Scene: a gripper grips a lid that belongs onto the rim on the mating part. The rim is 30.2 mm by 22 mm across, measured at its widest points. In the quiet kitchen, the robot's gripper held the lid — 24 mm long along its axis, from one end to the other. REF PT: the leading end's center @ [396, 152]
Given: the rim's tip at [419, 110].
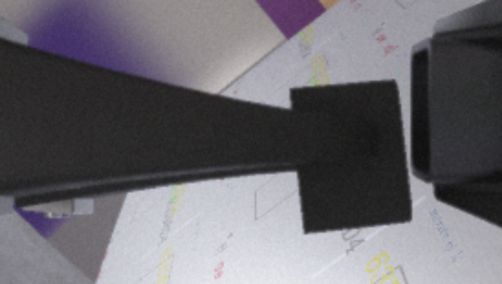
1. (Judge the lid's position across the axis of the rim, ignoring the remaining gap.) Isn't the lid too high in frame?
No

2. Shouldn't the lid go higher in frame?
Yes

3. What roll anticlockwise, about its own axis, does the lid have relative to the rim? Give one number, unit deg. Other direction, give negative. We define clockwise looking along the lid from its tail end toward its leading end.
9

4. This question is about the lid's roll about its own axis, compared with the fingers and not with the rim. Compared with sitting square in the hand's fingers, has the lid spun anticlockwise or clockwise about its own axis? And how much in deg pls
0°

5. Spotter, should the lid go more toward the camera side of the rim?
Yes

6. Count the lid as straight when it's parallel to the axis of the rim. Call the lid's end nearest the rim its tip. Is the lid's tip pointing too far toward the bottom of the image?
No

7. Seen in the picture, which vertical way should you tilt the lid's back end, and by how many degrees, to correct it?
Up, 5°
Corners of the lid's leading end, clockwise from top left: [397, 75], [414, 223], [396, 219], [382, 94]
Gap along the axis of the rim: 2.9 mm
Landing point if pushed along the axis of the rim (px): [408, 152]
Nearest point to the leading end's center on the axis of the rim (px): [406, 110]
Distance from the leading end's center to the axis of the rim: 16.9 mm
